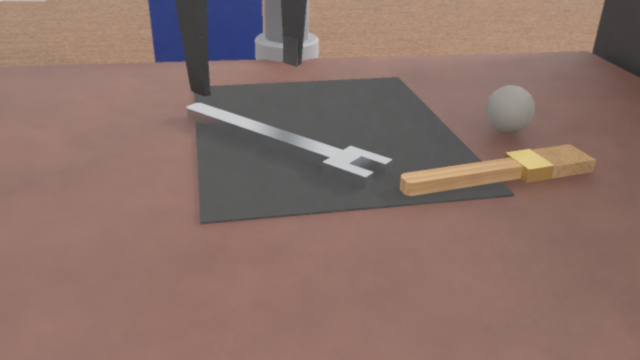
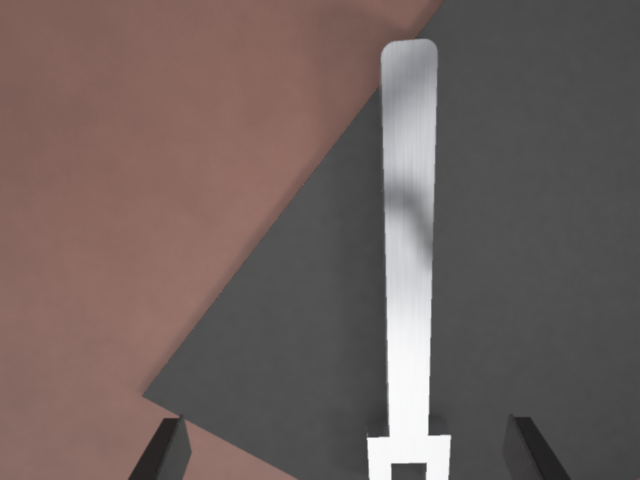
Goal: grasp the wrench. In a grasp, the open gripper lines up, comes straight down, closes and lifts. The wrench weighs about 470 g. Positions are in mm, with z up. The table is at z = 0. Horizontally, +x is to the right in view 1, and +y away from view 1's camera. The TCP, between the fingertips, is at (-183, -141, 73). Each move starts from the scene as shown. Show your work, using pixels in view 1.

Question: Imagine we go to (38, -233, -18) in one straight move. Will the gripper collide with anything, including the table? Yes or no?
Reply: Path of the gripper's tip: (249, 78) to (514, 227)
Height above the table: 73 mm to -18 mm
After 189 mm, a finger hits the paintbrush at (481, 161).
Answer: Yes

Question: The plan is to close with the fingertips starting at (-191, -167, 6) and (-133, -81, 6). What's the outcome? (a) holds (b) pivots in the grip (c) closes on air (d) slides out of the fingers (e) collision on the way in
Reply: Open fingertips: (240, 160) and (308, 123)
Their height above the table: 6 mm
Way in: clear.
The fingers overlap it by 5 mm from their tips.
Width at the pads: 19 mm
Once gripped, the pads press on it head-on.
Weight: about 470 g
Center of mass: (284, 141), 7 mm horizontally from the middle of where it's gripped
The pads can hold that.
Answer: a

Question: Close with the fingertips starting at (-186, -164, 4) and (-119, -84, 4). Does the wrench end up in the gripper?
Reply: Open fingertips: (246, 160) and (321, 126)
Their height above the table: 4 mm
Way in: clear.
The fingers overlap it by 7 mm from their tips.
Width at the pads: 20 mm
Once gripped, the pads press on it head-on.
Weight: about 470 g
Center of mass: (284, 141), 1 mm horizontally from the middle of where it's gripped
The pads can hold that.
Answer: Yes

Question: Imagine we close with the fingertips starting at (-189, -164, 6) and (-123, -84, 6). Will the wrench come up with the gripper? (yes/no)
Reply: Open fingertips: (242, 159) and (317, 125)
Their height above the table: 6 mm
Way in: clear.
The fingers overlap it by 6 mm from their tips.
Width at the pads: 19 mm
Once gripped, the pads press on it head-on.
Weight: about 470 g
Center of mass: (284, 141), 2 mm horizontally from the middle of where it's gripped
The pads can hold that.
Answer: yes
